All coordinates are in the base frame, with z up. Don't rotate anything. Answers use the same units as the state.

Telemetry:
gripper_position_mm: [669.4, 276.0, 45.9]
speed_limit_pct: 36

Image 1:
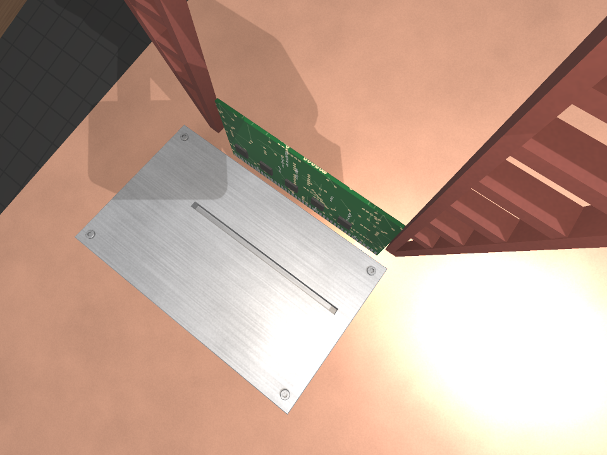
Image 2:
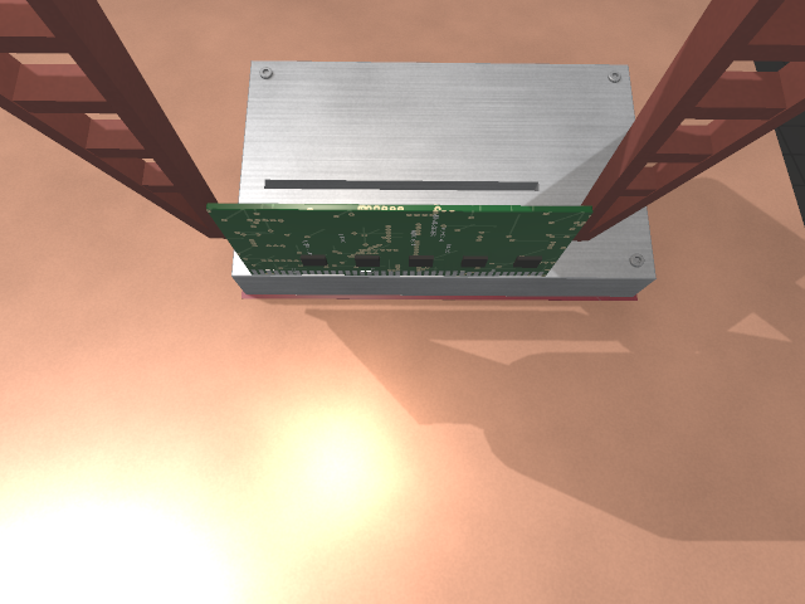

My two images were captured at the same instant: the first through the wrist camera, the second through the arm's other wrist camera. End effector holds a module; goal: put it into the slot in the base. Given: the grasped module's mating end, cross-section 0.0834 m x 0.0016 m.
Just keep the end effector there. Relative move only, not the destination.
[0.0, 0.0, 0.0]
